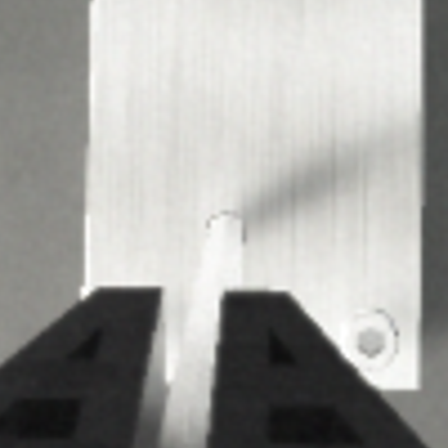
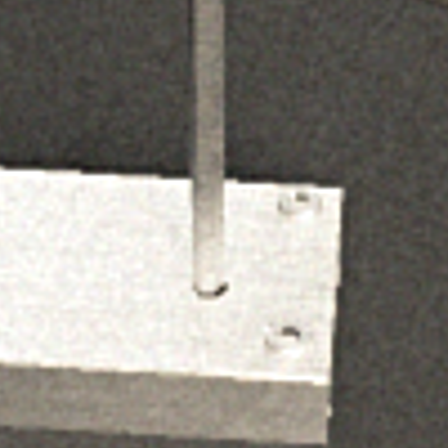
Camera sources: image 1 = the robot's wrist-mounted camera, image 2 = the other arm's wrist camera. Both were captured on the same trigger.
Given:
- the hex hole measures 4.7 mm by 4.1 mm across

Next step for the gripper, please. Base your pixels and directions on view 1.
It's lined up and straight, so slide it straight in.
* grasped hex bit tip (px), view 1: [227, 229]
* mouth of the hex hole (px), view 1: [226, 232]
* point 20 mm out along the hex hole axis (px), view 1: [217, 284]
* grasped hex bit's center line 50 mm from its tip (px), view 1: [195, 412]
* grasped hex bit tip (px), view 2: [208, 284]
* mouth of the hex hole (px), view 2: [210, 286]
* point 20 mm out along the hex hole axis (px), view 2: [209, 168]
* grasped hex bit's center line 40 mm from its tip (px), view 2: [205, 34]
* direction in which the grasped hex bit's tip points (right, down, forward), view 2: [-0.04, 0.77, 0.64]
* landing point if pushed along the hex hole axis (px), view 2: [208, 285]
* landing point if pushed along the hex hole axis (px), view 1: [227, 229]
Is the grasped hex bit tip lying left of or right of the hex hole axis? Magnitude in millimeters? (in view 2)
left, 0.3 mm
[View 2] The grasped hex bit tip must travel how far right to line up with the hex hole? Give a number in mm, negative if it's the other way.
0.3
